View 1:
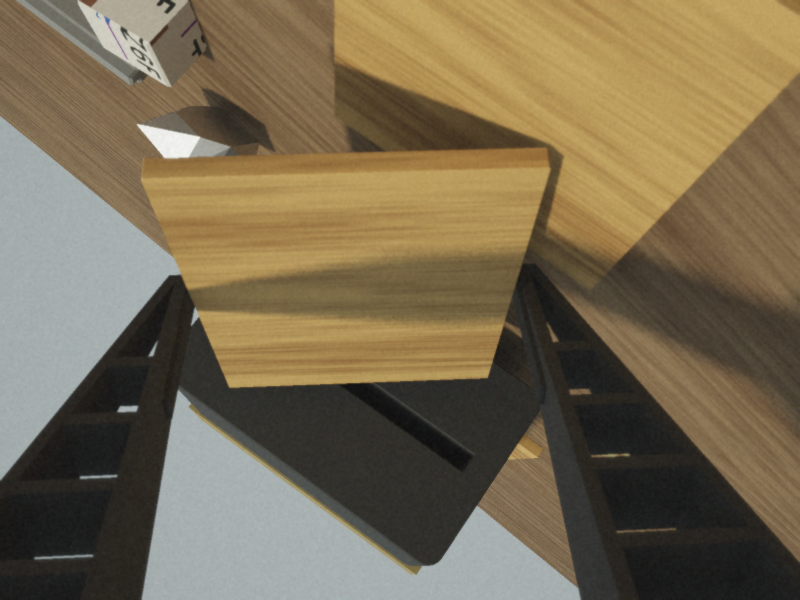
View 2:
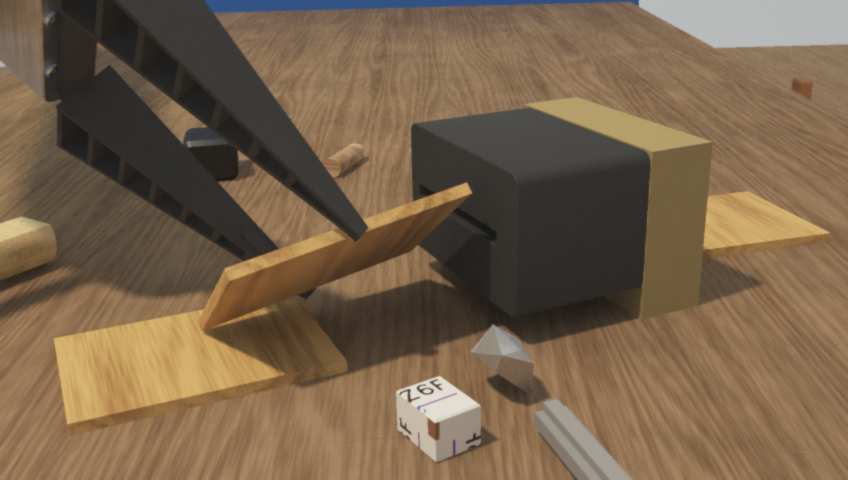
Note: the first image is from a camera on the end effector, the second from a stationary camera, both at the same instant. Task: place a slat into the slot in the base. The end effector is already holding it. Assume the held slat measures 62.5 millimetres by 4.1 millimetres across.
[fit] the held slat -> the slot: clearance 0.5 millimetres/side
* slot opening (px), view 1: (365, 389)
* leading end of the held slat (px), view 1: (359, 375)
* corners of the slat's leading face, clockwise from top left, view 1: (230, 372), (485, 362), (487, 378), (229, 387)
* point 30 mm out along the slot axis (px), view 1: (367, 363)
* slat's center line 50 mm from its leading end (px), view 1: (353, 279)
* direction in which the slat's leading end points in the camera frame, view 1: [-0.02, 0.44, 0.90]
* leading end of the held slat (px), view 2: (437, 219)
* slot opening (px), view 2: (454, 212)
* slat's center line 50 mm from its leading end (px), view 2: (316, 264)
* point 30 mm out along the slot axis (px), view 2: (380, 225)
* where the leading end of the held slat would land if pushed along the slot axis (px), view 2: (457, 215)
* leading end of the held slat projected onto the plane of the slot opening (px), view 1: (358, 382)
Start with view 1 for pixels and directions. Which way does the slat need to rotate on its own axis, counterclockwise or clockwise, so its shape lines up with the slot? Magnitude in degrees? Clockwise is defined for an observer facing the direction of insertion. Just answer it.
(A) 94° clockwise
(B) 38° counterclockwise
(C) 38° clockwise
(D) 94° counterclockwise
C
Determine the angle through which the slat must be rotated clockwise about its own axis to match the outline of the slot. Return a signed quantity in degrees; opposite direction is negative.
38
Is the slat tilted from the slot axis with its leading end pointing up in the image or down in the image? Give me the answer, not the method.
down
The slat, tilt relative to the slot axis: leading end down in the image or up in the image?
down
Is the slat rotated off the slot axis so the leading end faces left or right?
right
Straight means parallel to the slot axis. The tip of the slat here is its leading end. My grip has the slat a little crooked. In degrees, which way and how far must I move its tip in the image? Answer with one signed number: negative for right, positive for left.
2°
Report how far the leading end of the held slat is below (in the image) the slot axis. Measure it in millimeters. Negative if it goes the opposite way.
-1.9
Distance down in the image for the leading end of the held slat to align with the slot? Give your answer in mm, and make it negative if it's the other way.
1.9
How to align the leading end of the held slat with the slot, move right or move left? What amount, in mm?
right, 1.7 mm
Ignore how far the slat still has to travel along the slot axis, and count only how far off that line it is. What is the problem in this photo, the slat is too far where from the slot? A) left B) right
A
